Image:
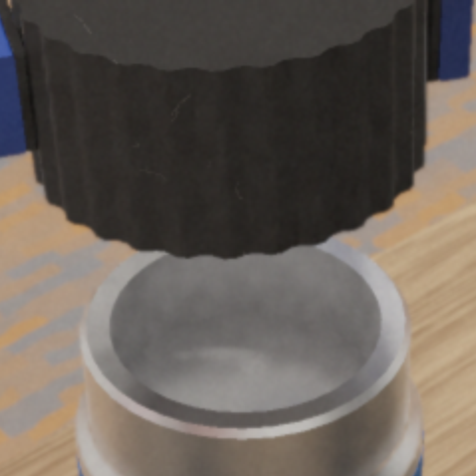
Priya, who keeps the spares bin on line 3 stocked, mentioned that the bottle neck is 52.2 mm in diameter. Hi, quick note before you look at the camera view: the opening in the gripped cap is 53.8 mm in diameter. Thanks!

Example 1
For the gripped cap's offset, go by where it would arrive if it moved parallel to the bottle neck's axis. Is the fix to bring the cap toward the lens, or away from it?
Toward the lens, 6.2 mm.
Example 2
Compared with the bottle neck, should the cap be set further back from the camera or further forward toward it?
Further forward
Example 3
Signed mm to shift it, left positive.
-1.2 mm
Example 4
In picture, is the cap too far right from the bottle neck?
No
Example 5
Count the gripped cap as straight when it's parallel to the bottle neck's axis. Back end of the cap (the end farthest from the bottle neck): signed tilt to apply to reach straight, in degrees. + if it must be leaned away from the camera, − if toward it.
-4°
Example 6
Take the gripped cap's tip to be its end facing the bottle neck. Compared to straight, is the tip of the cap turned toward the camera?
Yes
